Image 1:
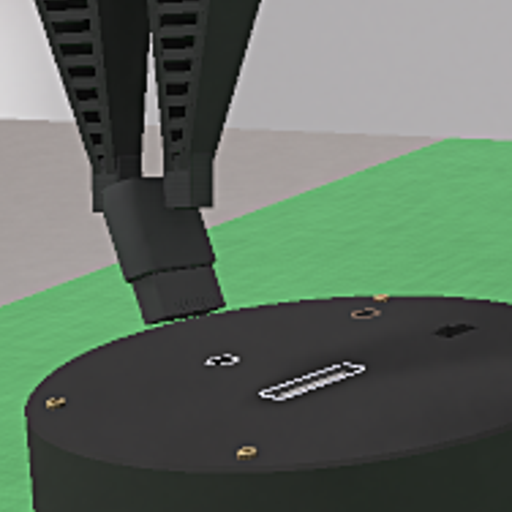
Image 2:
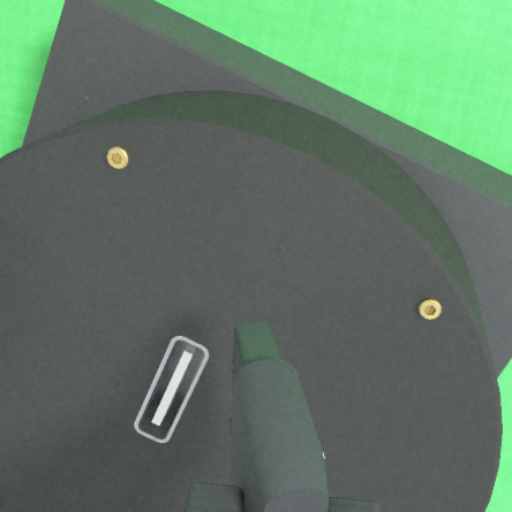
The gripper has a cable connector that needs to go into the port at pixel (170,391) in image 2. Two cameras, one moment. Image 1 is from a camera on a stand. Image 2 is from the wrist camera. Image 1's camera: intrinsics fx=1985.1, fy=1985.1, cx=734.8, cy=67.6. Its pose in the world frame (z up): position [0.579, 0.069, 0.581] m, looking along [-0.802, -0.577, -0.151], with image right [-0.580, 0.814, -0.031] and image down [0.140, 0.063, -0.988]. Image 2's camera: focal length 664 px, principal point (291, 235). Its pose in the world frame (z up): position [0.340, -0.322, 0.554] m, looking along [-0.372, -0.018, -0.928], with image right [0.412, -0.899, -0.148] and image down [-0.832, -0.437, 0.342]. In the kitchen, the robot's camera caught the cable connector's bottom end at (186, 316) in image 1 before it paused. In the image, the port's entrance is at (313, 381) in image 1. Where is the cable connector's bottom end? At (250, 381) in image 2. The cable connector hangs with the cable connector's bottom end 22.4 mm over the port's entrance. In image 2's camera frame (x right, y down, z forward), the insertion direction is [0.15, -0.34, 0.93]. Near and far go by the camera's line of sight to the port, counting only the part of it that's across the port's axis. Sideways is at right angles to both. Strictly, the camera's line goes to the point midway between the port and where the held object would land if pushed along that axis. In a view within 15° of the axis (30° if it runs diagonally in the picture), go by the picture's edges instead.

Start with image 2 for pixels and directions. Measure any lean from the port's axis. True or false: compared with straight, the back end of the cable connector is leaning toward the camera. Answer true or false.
false
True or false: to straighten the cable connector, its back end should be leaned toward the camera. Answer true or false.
true
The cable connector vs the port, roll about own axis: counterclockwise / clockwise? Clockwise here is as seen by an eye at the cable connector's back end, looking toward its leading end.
counterclockwise
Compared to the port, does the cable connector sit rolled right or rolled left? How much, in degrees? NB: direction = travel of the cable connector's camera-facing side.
left, 21°
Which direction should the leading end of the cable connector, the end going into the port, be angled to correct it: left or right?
right
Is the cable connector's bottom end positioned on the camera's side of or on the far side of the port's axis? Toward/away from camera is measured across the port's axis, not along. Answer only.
camera's side
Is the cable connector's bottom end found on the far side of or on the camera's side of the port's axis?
camera's side
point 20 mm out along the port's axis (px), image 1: (308, 306)
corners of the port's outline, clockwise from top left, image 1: (261, 393), (344, 364), (364, 368), (281, 398)
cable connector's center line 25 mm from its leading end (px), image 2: (276, 490)
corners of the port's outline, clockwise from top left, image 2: (177, 337), (207, 351), (164, 441), (136, 428)
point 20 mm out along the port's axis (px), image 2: (140, 444)
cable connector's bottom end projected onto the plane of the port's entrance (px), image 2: (271, 325)
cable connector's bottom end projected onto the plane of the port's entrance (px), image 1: (193, 401)
